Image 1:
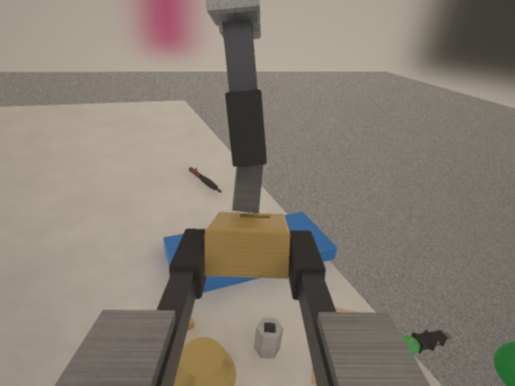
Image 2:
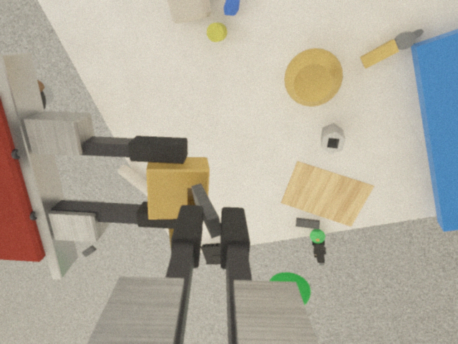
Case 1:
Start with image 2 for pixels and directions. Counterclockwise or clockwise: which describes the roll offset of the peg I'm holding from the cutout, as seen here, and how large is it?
Counterclockwise, 13°.

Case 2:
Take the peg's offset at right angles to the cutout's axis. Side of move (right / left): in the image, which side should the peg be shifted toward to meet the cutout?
Left

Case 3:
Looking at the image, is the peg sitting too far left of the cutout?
No

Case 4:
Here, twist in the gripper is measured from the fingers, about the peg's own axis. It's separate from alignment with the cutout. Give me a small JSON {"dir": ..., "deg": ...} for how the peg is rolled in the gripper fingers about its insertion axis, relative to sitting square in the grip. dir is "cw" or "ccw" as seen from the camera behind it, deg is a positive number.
{"dir": "ccw", "deg": 11}

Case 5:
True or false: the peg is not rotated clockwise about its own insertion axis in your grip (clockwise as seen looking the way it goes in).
True

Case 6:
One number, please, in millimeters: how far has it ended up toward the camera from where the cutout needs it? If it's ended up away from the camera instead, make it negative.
+3.6 mm

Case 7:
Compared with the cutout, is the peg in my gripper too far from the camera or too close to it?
It's too close to the camera.

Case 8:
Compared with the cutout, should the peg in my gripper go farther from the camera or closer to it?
It should go farther from the camera.

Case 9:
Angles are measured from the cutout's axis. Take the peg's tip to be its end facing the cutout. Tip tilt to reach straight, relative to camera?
5° away from the camera.

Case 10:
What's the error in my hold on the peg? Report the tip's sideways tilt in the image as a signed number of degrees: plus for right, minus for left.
-12°

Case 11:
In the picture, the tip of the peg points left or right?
left

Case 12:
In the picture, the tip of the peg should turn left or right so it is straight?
right
